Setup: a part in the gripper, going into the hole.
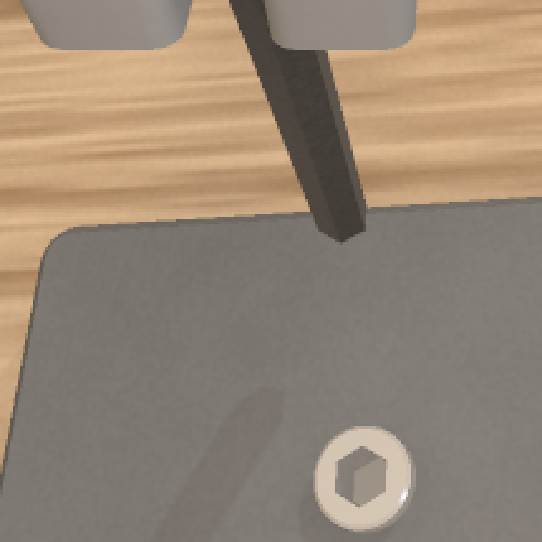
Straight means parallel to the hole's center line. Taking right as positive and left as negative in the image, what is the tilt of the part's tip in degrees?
-10°

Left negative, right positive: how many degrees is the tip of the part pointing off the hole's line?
-10°

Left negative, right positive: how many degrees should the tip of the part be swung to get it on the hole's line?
10°

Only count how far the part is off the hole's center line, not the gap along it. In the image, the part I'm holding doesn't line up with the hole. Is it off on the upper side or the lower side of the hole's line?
upper

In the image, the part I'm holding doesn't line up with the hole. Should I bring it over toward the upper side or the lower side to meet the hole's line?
lower
